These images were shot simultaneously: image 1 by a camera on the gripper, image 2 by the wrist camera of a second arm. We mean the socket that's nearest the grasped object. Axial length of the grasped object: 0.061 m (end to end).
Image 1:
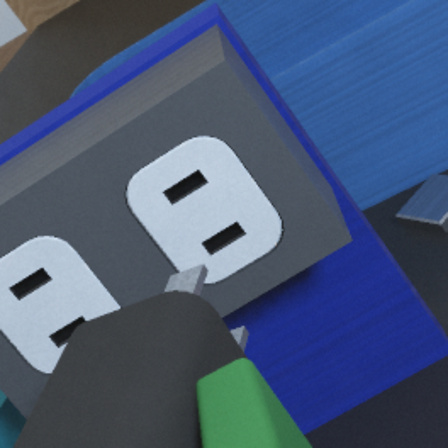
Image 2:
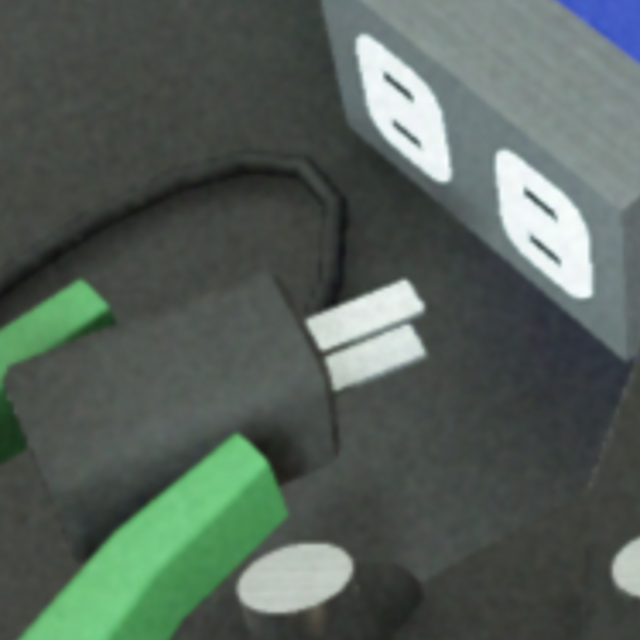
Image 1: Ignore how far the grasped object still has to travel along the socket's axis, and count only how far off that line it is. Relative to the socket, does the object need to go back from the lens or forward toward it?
Forward toward the lens, 2.7 mm.

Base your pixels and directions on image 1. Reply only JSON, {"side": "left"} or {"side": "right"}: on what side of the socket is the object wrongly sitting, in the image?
{"side": "left"}

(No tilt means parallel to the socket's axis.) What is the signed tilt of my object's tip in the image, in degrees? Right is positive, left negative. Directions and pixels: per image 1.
16°

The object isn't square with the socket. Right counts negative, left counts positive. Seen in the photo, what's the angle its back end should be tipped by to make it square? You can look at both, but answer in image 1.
-16°

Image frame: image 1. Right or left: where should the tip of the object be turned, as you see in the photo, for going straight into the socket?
left

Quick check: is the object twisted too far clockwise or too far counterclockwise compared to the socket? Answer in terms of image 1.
clockwise

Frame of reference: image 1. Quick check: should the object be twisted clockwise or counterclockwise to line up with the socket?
counterclockwise

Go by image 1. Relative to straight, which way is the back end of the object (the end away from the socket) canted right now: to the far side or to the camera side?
Far side

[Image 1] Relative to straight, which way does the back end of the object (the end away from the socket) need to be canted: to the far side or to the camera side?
Camera side

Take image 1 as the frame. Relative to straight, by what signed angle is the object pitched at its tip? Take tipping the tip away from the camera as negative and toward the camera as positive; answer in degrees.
+4°
